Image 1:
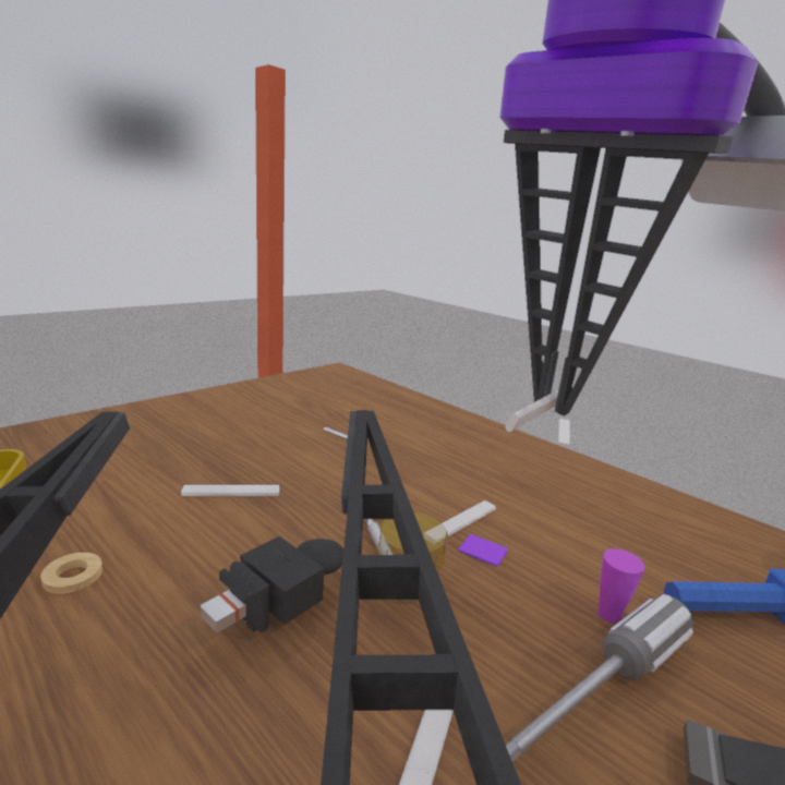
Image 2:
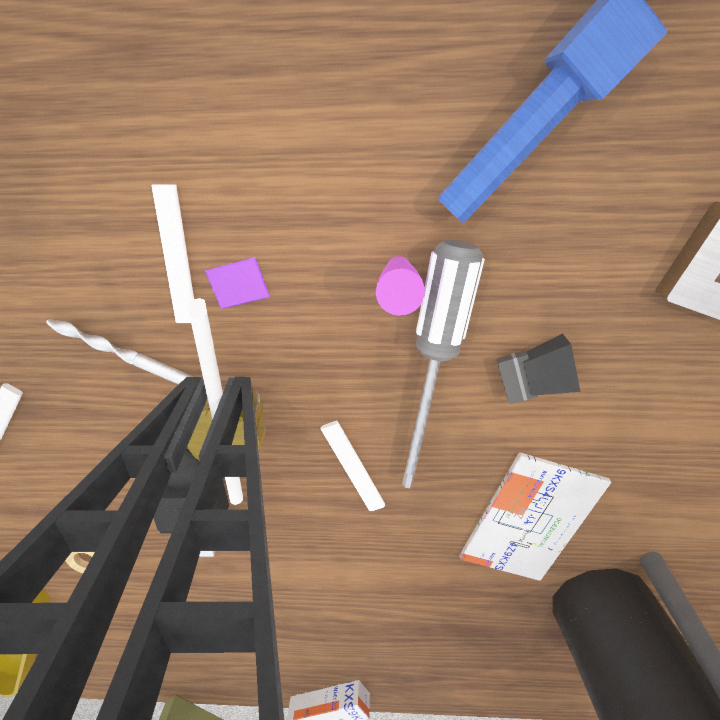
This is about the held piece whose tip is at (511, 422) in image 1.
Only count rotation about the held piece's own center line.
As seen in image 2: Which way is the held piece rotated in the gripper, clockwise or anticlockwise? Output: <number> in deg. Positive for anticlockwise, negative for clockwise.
19.0

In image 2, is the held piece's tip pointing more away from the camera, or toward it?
Away

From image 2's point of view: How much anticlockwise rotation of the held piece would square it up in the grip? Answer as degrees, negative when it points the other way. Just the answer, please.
-19.0

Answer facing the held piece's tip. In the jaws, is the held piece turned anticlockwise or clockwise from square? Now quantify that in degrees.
Clockwise, 19.0°

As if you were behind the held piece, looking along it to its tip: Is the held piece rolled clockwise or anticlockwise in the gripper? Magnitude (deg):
Anticlockwise, 19.0°
